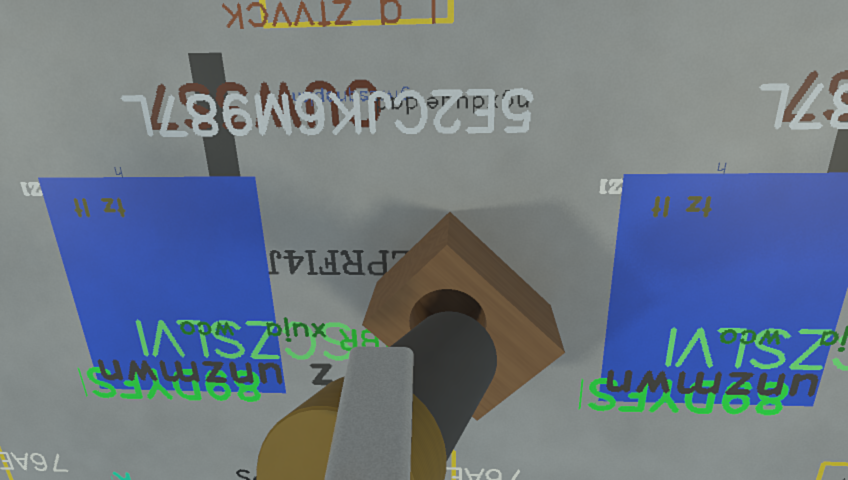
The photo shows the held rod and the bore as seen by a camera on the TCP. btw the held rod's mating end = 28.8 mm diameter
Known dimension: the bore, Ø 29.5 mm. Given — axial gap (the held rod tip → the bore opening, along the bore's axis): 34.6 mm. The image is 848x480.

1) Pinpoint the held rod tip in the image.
[451, 356]
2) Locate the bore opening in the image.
[447, 323]
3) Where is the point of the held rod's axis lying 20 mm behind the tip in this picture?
[433, 378]
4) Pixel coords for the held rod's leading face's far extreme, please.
[446, 398]
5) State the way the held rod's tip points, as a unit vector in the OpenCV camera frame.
[0.32, -0.11, 0.94]
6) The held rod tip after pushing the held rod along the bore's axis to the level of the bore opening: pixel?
[454, 303]
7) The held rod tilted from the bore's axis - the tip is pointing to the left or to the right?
right
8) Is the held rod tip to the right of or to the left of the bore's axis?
right
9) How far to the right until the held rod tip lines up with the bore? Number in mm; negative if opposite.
-2.1
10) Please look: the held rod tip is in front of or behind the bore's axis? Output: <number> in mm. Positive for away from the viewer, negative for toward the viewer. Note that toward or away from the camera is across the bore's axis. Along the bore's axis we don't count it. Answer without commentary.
-8.6
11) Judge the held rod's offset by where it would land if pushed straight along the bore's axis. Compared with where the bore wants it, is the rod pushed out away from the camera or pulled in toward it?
Pulled in
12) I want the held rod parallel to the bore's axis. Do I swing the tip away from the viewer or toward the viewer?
toward
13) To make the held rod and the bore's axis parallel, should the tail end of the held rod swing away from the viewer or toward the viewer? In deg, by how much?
away, 14 degrees
